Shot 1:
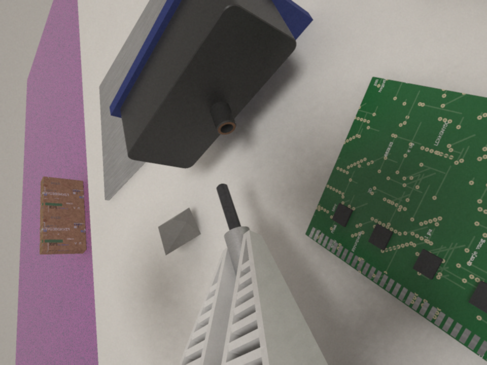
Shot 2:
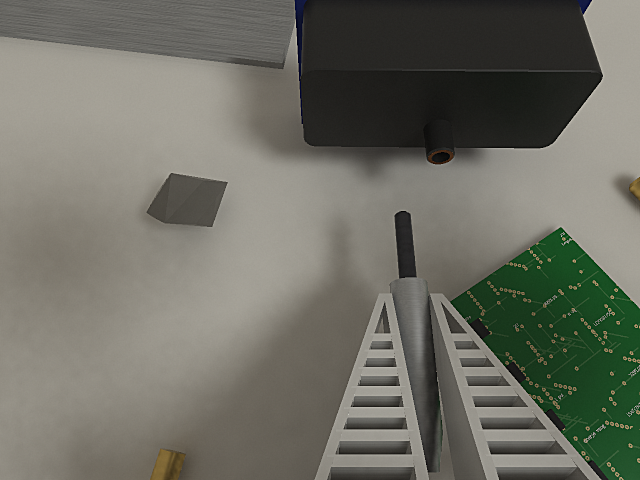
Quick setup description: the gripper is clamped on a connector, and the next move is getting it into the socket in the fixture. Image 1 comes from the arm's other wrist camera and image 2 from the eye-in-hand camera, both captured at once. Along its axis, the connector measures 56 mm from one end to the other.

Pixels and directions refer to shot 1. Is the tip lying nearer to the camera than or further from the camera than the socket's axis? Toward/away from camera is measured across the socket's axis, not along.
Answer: further
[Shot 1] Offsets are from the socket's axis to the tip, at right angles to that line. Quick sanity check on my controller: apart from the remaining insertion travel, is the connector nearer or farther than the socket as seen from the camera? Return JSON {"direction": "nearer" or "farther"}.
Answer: {"direction": "farther"}
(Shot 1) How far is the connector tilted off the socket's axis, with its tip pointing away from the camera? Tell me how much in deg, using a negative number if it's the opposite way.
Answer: 0
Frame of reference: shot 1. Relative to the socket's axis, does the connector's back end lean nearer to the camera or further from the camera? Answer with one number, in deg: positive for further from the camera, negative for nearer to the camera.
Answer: 0
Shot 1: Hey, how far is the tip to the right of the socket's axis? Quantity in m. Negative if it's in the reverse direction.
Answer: -0.0081
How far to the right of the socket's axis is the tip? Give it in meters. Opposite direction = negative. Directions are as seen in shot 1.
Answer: -0.0081
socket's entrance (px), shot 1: (226, 128)
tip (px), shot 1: (221, 185)
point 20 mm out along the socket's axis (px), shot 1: (243, 175)
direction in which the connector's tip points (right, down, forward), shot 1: [-0.30, -0.82, 0.49]
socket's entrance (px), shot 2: (440, 157)
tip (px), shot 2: (402, 213)
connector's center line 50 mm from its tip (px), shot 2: (421, 437)
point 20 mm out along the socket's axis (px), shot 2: (449, 226)
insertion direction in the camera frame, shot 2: [0.01, -0.91, 0.42]
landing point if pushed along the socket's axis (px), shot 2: (398, 156)
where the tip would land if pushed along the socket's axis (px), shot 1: (209, 147)
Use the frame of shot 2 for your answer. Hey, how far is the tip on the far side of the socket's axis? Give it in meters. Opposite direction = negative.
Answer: -0.0029
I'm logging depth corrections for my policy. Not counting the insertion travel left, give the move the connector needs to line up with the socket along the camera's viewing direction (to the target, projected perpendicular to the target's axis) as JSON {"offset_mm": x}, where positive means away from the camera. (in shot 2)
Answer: {"offset_mm": 2.9}
